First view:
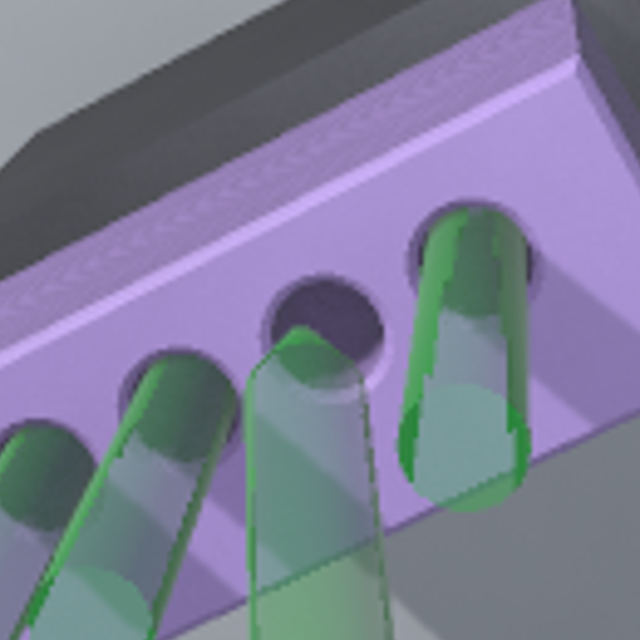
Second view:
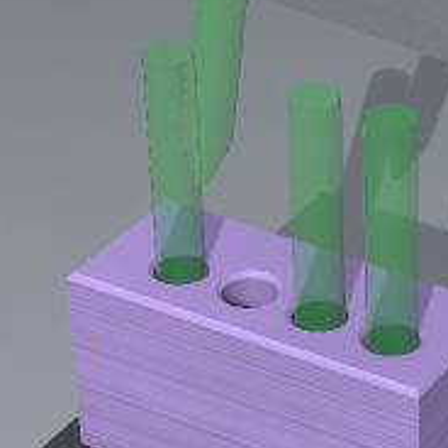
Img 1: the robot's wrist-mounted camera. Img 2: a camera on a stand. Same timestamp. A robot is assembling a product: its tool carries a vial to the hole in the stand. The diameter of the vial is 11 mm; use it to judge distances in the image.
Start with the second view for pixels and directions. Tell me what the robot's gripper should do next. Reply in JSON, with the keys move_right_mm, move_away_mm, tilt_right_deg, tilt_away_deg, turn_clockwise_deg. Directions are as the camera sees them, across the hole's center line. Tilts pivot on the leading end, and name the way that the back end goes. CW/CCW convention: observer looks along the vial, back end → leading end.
{"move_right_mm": 8.9, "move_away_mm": 4.1, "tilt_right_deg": -8, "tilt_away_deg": -12, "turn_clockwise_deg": 0}
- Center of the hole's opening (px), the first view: (326, 339)
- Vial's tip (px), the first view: (301, 339)
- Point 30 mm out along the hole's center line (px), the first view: (300, 439)
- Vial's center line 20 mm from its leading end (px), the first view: (309, 460)
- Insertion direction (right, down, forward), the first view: [0.14, -0.12, 0.98]
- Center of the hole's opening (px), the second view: (249, 288)
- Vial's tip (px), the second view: (202, 183)
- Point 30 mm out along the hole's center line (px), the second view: (244, 171)
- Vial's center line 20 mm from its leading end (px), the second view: (211, 92)
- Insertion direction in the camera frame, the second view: [-0.02, 0.87, 0.50]
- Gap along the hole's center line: 30 mm
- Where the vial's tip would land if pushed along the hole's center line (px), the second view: (209, 302)
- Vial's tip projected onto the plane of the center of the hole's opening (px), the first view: (327, 251)
